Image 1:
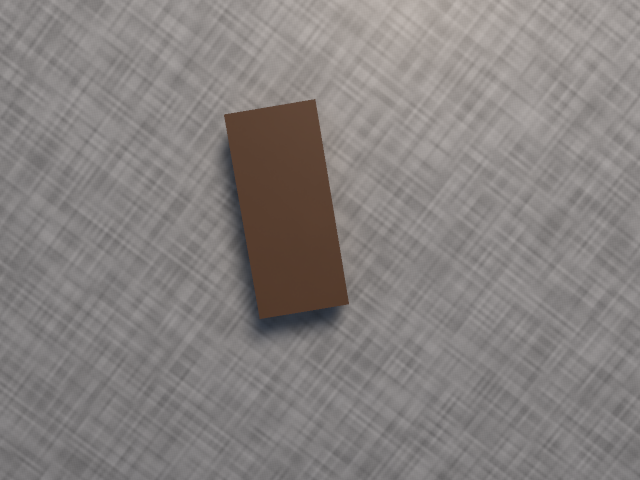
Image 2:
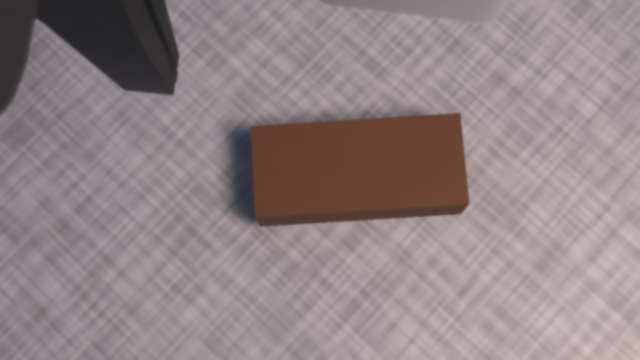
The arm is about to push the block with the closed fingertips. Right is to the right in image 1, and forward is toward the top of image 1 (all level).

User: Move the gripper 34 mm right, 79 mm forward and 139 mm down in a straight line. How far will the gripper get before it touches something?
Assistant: All the way
